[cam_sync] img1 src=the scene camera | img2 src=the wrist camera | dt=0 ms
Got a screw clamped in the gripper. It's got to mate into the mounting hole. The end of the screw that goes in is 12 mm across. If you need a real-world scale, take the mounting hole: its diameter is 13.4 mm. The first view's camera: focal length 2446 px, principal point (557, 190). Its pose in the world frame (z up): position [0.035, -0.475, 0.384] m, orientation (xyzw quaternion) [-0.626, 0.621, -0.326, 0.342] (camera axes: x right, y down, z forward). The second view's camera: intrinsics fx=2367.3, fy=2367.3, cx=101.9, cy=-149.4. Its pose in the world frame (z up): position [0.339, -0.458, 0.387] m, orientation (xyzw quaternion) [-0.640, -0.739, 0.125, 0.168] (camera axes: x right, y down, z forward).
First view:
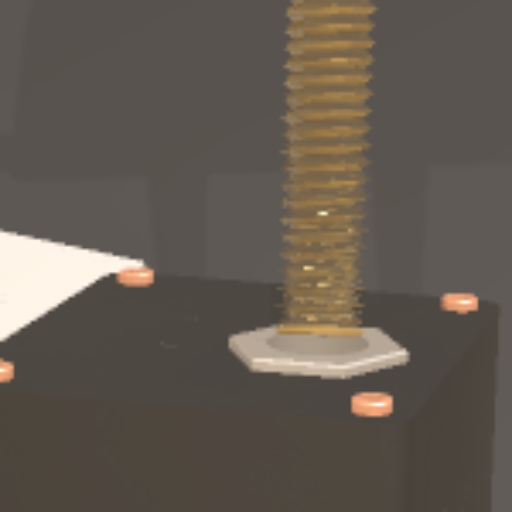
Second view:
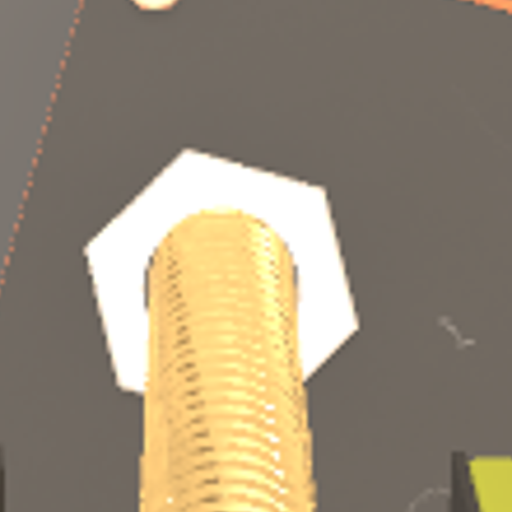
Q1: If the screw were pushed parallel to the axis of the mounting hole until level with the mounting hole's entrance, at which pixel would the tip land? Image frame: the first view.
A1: (319, 346)
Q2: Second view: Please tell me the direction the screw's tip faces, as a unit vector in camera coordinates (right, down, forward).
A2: [0.04, -0.23, 0.97]
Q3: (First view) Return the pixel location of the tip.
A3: (319, 335)
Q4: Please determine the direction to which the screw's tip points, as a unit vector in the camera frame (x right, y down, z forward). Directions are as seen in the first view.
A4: [-0.03, 1.00, -0.07]
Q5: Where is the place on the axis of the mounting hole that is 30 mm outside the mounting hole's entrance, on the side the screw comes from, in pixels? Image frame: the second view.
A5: (233, 357)
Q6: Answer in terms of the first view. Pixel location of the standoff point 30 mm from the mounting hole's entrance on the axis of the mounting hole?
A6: (324, 116)
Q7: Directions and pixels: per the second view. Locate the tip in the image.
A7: (221, 269)
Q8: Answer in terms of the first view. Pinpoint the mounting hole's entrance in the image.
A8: (318, 342)
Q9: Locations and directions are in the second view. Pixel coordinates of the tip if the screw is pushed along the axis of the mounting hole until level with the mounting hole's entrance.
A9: (220, 267)
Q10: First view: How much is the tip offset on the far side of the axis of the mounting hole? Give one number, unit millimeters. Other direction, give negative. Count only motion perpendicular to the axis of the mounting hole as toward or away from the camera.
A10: -1.9
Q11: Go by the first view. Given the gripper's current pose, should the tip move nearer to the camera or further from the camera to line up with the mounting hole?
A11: further
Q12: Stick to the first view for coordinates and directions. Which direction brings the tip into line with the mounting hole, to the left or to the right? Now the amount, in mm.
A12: 0.1 mm left
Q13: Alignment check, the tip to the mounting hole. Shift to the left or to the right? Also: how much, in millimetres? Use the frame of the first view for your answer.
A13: 0.1 mm left
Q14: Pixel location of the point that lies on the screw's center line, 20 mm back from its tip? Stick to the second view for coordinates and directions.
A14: (224, 375)
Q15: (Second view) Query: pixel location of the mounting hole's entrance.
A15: (221, 289)
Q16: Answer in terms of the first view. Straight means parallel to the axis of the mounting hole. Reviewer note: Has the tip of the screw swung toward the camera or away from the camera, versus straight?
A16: The tip has swung 14° toward the camera.
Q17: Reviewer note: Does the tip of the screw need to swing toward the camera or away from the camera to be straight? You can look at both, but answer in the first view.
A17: The tip needs to swing 14° away from the camera.
